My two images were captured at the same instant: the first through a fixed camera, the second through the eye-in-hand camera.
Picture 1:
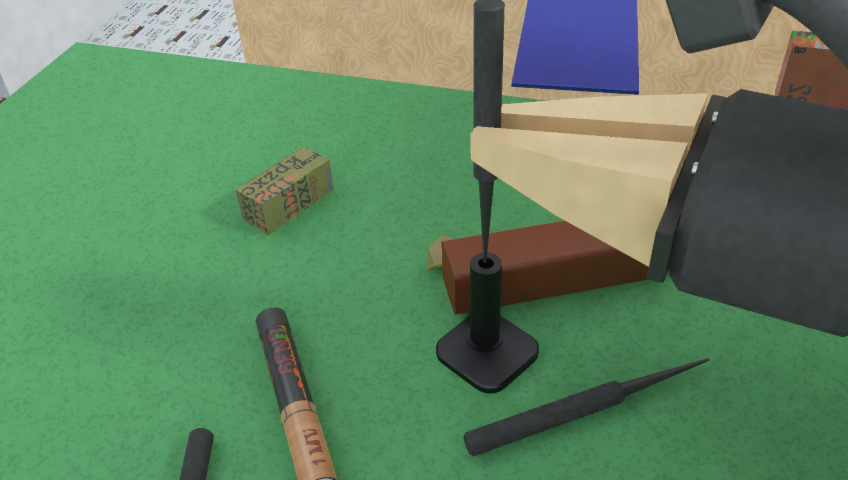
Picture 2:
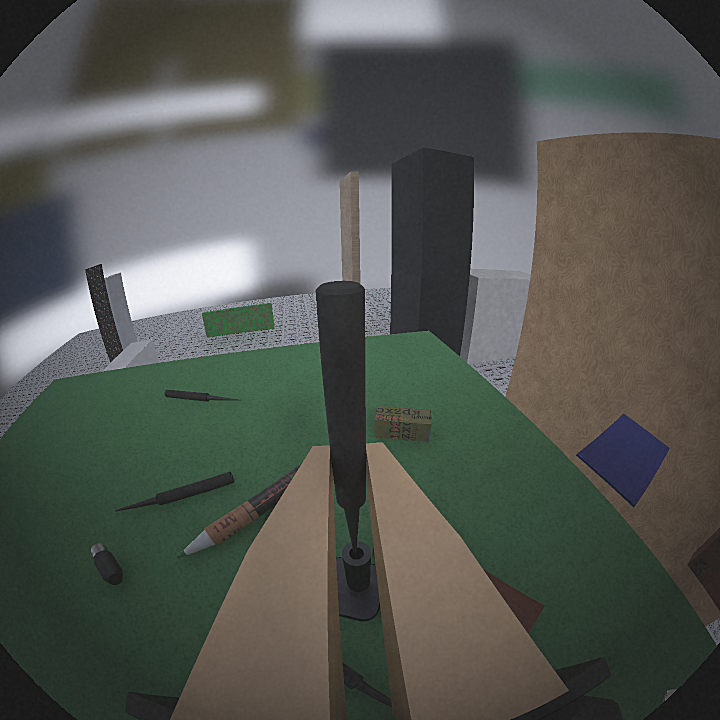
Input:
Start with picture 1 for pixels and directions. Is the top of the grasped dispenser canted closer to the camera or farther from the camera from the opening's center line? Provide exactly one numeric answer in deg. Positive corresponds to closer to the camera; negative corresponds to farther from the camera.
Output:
0
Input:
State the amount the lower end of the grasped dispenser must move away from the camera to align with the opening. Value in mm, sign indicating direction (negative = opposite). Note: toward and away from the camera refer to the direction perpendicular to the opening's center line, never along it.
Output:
+1
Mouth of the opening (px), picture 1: [486, 263]
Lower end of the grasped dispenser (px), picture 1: [485, 261]
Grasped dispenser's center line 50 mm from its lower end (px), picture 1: [486, 176]
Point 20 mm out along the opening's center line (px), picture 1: [486, 230]
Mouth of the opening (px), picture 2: [356, 553]
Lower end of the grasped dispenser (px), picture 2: [355, 551]
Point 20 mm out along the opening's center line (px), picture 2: [355, 536]
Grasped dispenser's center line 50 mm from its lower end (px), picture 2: [351, 499]
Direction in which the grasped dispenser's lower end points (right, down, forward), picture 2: [0.02, 0.89, 0.46]
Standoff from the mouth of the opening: 1 mm
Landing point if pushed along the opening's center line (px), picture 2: [355, 553]
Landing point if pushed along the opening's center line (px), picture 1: [484, 264]
